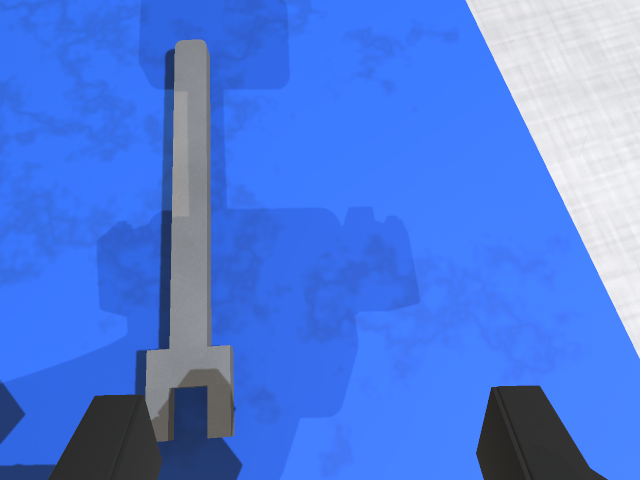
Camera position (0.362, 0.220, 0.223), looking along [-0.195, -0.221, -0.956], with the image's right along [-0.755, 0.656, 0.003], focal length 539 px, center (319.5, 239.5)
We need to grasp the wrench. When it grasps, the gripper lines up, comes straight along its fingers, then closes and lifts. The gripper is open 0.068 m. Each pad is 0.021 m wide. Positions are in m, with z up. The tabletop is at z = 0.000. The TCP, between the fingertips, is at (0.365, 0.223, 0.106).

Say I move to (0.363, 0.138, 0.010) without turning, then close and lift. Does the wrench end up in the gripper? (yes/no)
yes

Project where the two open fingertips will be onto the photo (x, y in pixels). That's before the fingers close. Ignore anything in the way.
(102, 251) and (268, 247)

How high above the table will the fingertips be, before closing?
0.010 m
